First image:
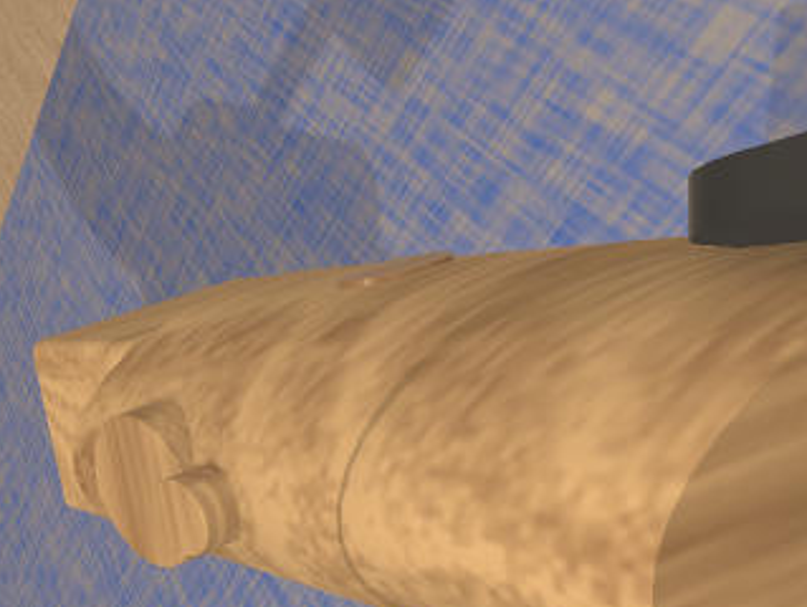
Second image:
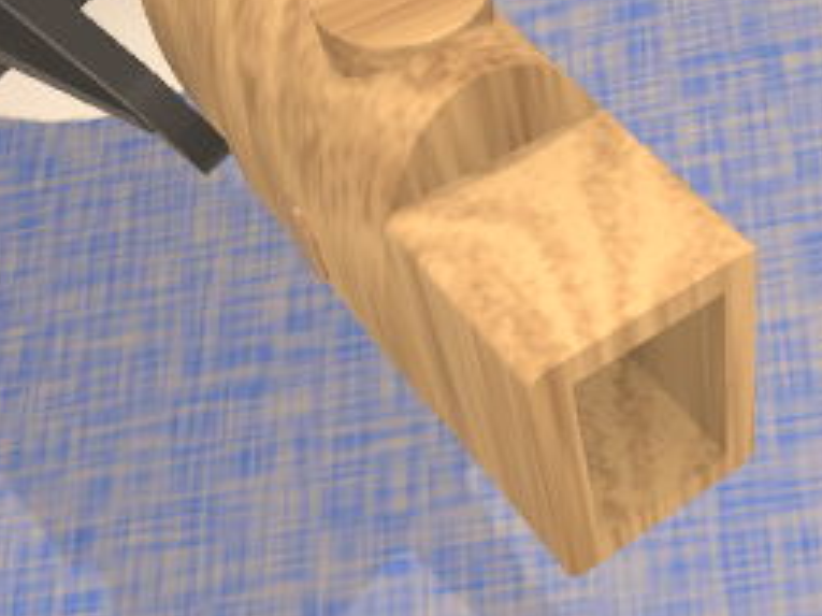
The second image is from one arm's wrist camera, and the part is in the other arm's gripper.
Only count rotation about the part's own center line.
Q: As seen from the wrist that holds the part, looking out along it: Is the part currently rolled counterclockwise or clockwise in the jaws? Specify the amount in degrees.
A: 17° counterclockwise
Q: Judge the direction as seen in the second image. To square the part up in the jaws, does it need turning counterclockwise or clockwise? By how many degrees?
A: 17° counterclockwise
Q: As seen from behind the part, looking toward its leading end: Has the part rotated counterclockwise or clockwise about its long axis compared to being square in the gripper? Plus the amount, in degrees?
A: 17° counterclockwise
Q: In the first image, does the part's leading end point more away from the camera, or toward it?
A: Away
